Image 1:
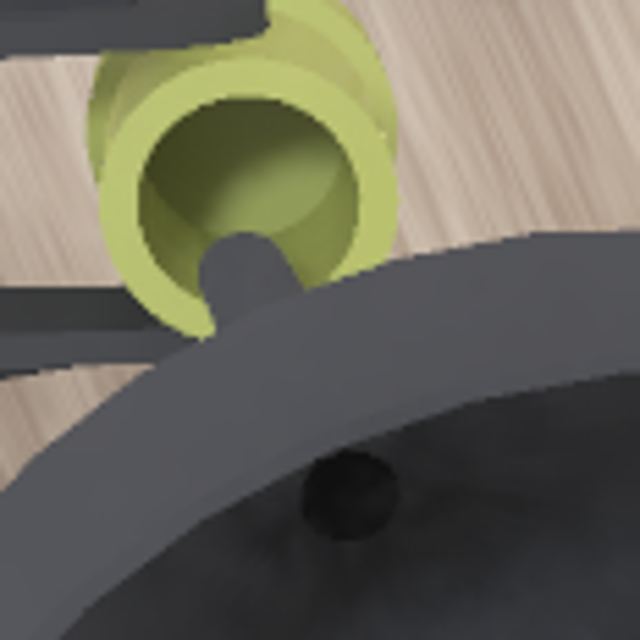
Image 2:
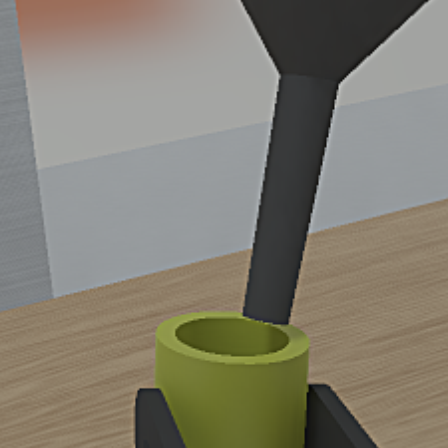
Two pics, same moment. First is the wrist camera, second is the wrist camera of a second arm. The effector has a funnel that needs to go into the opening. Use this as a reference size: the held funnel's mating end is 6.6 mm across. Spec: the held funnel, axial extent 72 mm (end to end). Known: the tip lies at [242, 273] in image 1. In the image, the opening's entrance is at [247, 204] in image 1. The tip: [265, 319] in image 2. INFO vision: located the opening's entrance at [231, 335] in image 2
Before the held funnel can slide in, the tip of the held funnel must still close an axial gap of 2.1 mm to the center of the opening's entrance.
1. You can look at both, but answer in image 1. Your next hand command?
Swing the funnel's tail end 10 deg left and 10 deg up in the image, pivoting on its tip. Shift the funnel 4 mm up in the image. Then guide it straight in.
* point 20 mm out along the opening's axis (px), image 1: [255, 283]
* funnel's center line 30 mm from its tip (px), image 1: [359, 515]
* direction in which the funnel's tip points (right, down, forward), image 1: [-0.01, -0.33, 0.95]
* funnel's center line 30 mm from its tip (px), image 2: [312, 61]
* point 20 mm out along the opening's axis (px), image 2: [238, 166]
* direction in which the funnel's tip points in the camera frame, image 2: [-0.17, 0.98, 0.05]
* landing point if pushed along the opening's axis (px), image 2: [264, 336]
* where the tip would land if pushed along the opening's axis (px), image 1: [242, 265]
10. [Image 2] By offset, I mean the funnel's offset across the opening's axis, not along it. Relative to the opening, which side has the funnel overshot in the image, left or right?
Right
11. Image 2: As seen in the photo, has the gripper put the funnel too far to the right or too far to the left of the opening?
It has put it too far to the right.
